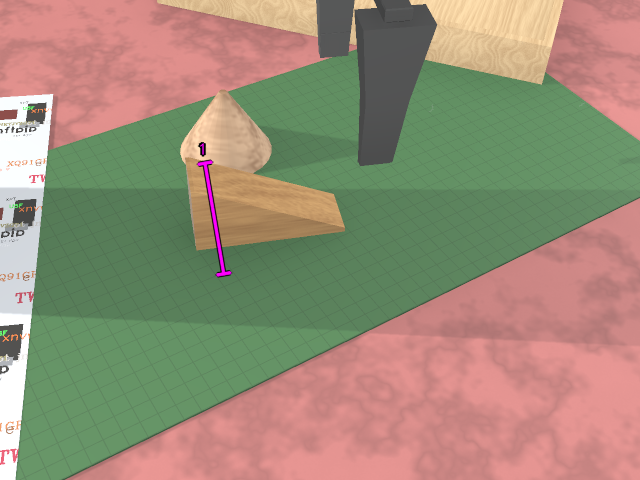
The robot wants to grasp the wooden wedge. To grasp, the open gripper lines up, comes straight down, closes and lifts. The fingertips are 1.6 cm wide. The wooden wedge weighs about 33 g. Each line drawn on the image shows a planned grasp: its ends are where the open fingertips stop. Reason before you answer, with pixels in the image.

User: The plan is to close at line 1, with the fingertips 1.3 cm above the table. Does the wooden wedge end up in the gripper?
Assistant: Open fingertips: (205, 163) and (223, 273)
Way in: clear.
The fingers overlap it by 2.9 cm from their tips.
Width at the pads: 2.7 cm
Once gripped, the pads press on it head-on.
Weight: about 33 g
Center of mass: (245, 207), 1.8 cm horizontally from the middle of where it's gripped
The pads can hold that.
Answer: Yes.
